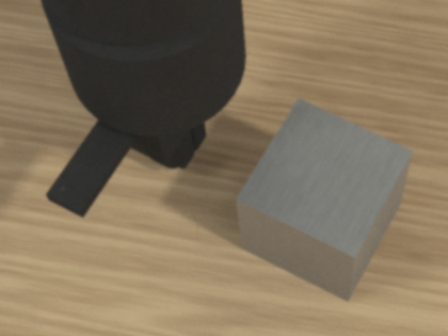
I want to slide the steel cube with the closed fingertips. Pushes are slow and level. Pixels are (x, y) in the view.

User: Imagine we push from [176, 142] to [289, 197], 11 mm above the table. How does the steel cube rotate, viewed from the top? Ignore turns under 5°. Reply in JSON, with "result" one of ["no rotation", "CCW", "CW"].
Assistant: {"result": "no rotation"}
